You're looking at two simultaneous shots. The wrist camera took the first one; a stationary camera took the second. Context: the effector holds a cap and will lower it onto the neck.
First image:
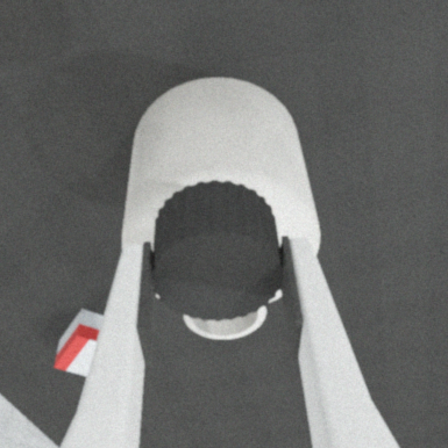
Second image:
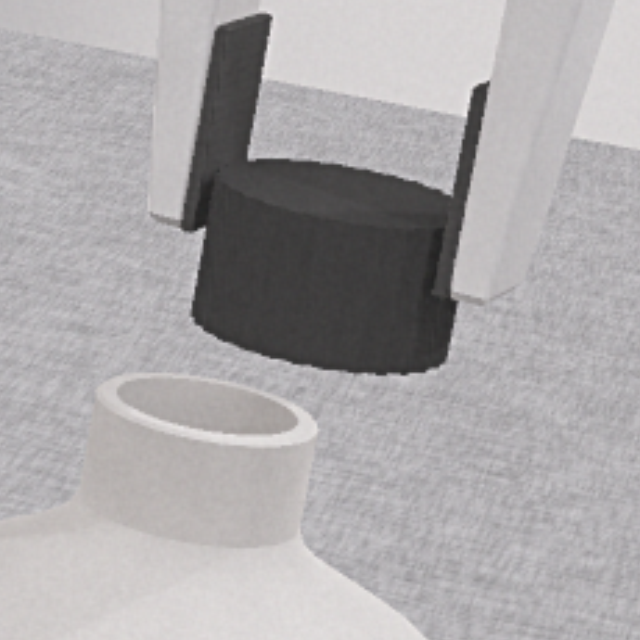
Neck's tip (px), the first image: [224, 315]
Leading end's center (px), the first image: [215, 228]
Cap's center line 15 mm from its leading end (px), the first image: [216, 264]
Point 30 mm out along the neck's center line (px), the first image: [228, 388]
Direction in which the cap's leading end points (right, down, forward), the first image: [-0.03, -0.73, 0.68]
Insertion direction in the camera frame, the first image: [-0.03, -0.73, 0.68]
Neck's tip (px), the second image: [207, 405]
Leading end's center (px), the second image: [318, 335]
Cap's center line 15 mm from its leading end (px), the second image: [337, 234]
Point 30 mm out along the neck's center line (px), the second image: [246, 190]
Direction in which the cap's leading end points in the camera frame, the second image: [-0.12, 0.95, 0.27]
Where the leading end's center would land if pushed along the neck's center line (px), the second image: [316, 344]
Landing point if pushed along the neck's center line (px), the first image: [215, 225]
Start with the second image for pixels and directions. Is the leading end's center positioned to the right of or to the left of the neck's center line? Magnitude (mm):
Right, 13.0 mm
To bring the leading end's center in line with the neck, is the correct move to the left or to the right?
Left
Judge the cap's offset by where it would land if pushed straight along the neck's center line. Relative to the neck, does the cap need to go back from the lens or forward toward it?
Forward toward the lens, 42.3 mm.
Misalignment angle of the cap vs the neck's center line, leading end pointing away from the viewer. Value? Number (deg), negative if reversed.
0
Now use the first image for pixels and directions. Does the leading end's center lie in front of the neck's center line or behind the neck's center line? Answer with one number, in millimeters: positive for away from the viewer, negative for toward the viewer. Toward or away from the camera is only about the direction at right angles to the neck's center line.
-44.2
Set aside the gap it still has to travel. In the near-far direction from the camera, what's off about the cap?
It's too near the camera.
